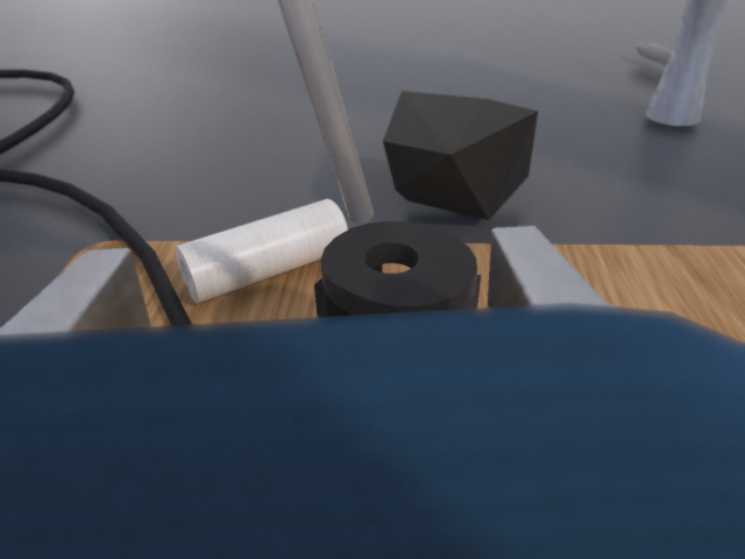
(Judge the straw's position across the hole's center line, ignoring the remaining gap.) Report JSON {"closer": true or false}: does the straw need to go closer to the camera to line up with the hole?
{"closer": true}
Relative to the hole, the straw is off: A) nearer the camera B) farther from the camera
B
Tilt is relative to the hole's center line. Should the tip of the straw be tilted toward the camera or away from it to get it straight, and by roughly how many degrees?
Toward the camera, 15°
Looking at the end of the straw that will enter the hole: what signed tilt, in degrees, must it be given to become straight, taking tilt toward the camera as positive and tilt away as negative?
15°
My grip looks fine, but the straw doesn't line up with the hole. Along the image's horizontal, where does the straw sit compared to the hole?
To the left of it.
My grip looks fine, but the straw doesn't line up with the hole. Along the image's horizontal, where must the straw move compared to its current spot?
To the right of it.
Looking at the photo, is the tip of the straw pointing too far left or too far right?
It's pointing too far right.
